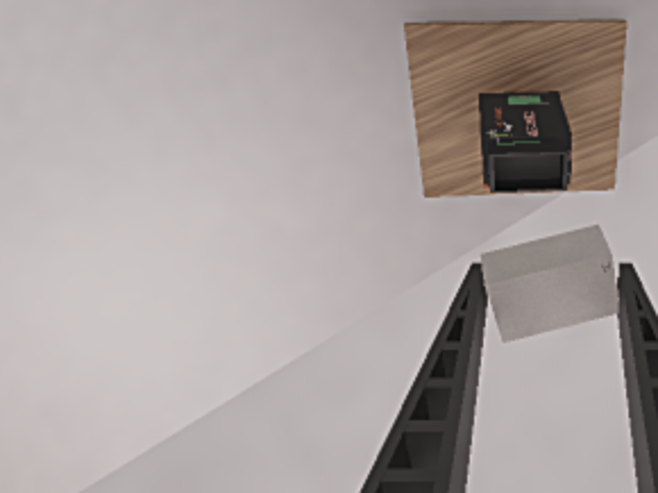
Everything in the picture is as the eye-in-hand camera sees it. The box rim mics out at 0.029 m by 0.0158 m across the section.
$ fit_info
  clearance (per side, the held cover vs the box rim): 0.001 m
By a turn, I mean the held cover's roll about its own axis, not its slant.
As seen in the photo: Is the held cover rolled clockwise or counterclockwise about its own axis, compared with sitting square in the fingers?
counterclockwise
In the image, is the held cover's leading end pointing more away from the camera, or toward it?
away
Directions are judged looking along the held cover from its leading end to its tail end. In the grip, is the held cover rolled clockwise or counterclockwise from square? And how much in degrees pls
11 degrees clockwise
